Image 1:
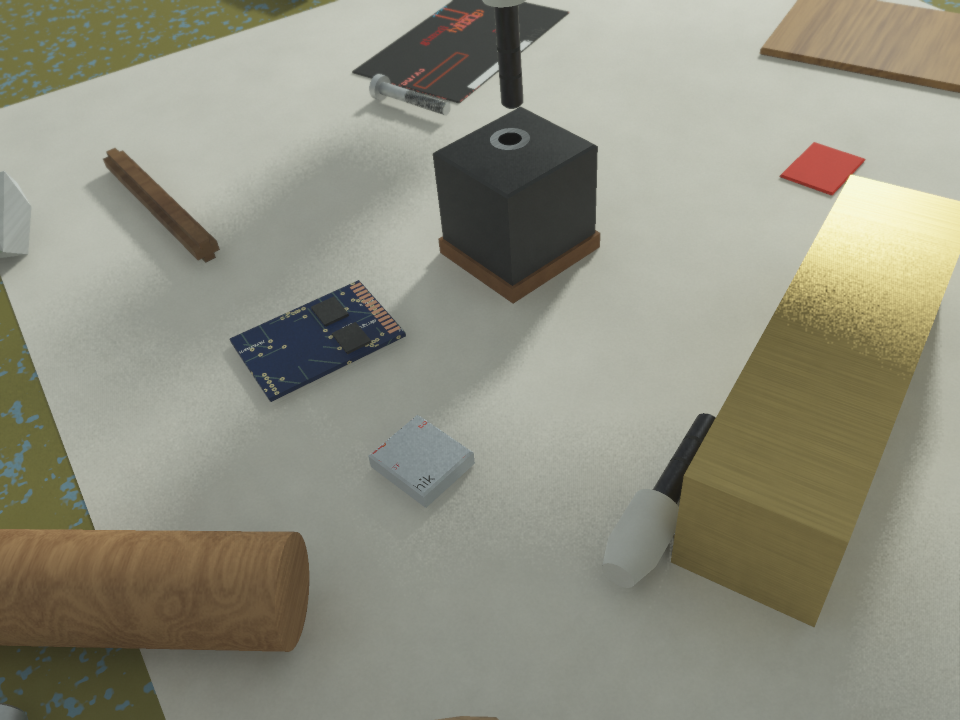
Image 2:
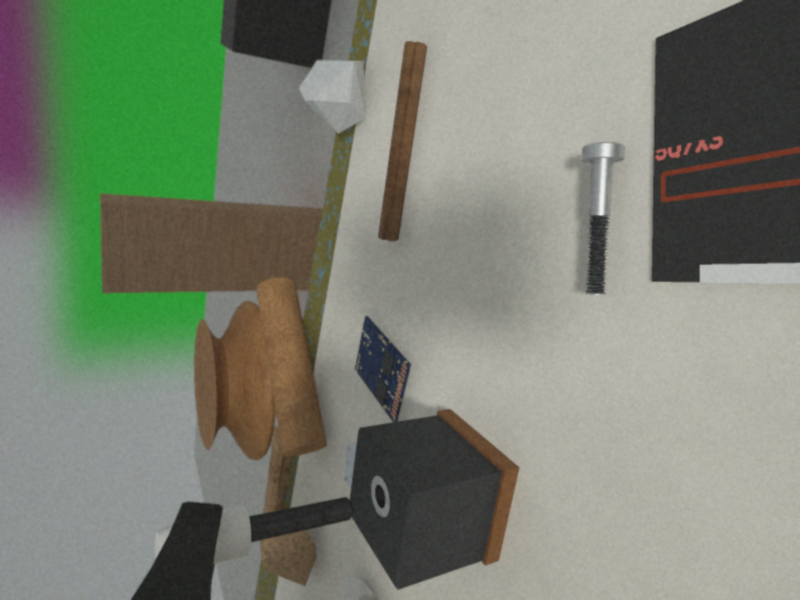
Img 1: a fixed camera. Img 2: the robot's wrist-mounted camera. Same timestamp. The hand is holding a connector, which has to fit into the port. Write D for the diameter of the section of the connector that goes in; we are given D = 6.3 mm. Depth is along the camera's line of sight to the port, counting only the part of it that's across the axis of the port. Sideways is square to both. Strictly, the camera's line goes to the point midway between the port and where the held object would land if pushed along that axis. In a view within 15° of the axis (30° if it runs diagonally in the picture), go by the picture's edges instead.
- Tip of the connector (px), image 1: (512, 105)

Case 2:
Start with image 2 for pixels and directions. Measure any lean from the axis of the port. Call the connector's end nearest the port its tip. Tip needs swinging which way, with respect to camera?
Toward the camera.

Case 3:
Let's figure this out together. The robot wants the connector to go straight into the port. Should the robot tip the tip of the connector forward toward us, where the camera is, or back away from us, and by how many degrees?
Forward toward us, 3 degrees.

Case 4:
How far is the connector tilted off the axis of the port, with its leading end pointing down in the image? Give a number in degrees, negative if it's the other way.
1

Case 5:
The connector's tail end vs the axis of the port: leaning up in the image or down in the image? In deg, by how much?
Up, 1 degree
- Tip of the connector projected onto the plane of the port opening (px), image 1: (514, 137)
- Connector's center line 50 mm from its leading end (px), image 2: (159, 548)
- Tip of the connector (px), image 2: (349, 507)
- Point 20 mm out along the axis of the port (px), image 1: (506, 75)
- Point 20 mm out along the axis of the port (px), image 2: (316, 511)
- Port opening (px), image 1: (510, 138)
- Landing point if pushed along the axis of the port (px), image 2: (382, 500)
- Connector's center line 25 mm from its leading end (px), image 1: (506, 17)
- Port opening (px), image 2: (380, 496)
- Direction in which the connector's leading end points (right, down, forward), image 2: [0.85, 0.03, 0.53]
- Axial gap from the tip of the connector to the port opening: 10 mm

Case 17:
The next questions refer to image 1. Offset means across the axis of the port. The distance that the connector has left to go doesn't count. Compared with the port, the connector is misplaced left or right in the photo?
Right

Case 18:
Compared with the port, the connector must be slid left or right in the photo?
Left
